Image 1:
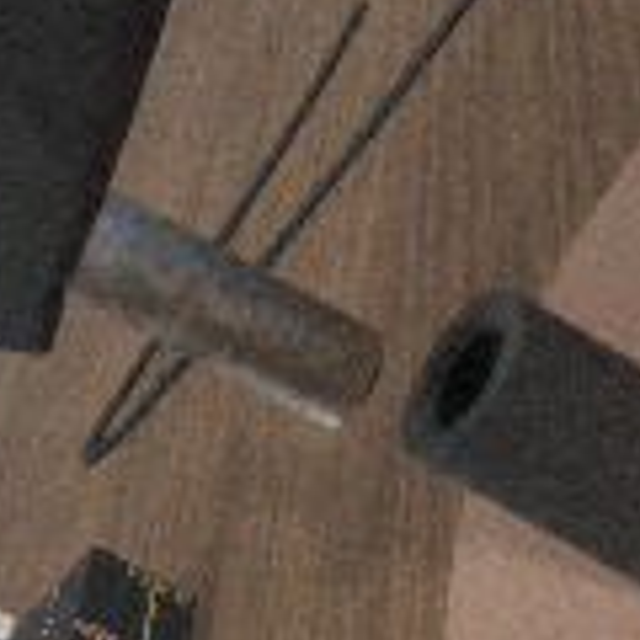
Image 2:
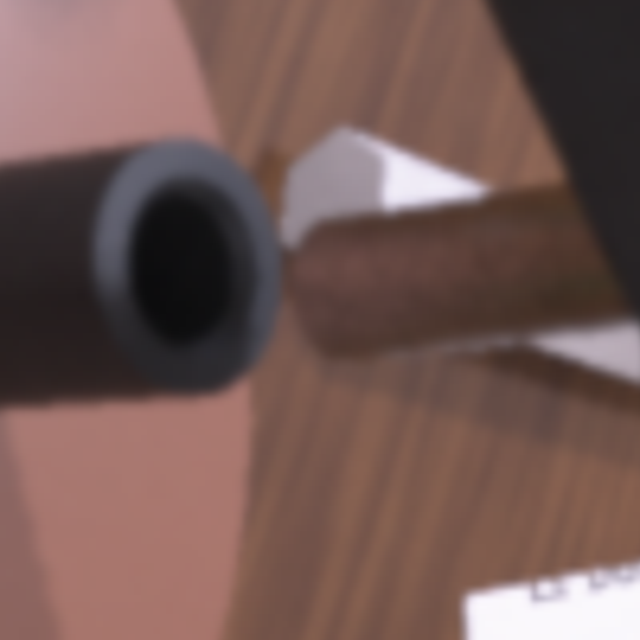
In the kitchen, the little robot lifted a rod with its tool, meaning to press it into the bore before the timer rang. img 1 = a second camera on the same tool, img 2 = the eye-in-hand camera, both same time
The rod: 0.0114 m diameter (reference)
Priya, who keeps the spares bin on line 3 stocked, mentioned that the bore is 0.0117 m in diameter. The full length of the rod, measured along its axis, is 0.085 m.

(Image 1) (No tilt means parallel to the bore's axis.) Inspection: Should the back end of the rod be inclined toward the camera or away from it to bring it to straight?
The back end should be inclined 2° away from the camera.
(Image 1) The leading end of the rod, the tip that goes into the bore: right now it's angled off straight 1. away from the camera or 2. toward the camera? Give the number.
1
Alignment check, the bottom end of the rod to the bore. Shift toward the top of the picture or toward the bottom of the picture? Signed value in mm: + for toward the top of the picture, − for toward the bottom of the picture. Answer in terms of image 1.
6.1
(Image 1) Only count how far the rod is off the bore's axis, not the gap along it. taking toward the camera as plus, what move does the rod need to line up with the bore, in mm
+2.9 mm
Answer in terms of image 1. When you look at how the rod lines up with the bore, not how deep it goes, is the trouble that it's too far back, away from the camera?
Yes
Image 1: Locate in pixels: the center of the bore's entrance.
(460, 372)
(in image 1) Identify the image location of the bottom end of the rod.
(355, 380)
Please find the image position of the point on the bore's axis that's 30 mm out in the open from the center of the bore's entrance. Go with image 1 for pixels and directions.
(212, 230)
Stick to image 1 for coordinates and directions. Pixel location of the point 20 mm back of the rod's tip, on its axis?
(189, 294)
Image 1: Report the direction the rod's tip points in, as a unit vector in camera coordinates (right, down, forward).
[0.87, 0.45, 0.18]
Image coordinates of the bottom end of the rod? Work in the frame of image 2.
(332, 291)
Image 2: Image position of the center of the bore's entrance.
(193, 267)
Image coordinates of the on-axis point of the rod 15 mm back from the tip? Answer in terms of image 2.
(491, 269)
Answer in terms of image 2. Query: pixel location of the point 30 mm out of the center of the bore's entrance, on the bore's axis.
(510, 235)
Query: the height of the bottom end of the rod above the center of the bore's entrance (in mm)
8.2
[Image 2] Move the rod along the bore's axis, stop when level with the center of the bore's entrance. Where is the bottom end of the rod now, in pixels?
(252, 298)
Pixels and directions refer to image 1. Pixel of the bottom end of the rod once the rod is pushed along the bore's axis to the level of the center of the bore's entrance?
(420, 417)
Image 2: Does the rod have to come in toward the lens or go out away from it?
in
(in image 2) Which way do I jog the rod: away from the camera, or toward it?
toward
